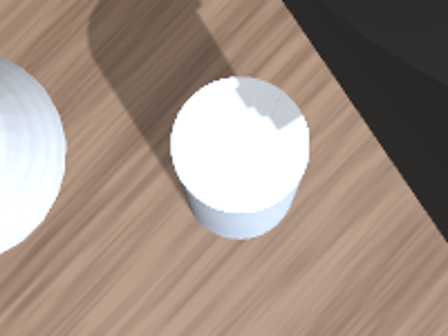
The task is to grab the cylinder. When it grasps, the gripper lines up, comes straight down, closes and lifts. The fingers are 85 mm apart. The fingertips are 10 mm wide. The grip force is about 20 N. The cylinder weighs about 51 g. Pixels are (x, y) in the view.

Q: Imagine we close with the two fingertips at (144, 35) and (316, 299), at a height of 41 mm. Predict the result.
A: It's held firmly, and lifts cleanly.
